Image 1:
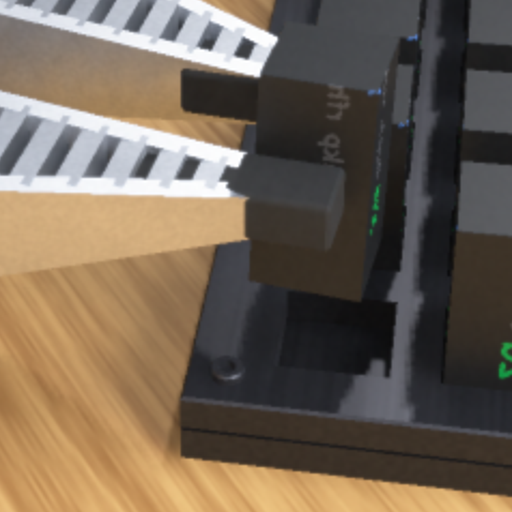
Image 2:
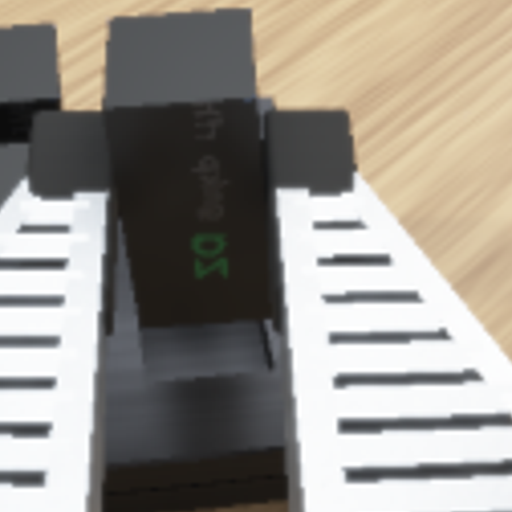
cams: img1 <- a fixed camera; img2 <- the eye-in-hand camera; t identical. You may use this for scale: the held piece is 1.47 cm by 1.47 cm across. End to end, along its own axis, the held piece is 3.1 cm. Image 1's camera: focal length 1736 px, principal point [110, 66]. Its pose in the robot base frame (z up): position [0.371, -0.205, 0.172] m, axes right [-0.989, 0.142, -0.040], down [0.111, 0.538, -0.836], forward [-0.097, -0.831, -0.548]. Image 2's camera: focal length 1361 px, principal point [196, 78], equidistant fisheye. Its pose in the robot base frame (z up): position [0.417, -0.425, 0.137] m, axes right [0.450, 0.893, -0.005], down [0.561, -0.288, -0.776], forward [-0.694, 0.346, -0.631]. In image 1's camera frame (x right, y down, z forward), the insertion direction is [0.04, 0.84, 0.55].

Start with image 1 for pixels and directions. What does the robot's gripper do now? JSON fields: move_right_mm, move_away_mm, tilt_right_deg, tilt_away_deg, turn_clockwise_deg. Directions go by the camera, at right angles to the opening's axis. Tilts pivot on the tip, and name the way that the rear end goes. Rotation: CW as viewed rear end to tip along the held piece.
{"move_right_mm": 3.1, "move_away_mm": -0.2, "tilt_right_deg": -2, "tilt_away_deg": -4, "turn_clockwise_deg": -7}

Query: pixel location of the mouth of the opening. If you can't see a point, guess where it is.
[336, 333]

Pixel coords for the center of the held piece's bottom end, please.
[316, 260]

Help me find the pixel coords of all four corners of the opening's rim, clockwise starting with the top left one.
[287, 291], [397, 302], [390, 378], [273, 365]

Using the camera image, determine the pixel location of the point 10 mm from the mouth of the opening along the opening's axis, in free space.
[339, 276]

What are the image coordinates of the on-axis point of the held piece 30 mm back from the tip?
[330, 62]

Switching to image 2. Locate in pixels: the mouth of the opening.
[202, 326]

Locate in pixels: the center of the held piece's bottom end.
[205, 276]

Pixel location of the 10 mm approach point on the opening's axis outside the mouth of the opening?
[202, 270]

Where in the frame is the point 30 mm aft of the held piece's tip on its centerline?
[180, 64]

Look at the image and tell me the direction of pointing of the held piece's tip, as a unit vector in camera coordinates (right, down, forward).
[0.09, 0.78, 0.62]

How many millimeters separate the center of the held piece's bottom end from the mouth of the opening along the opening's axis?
12.4 mm

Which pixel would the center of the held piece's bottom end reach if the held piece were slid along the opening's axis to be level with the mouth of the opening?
[205, 346]

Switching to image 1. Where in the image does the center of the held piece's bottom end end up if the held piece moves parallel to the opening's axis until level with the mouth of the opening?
[313, 330]
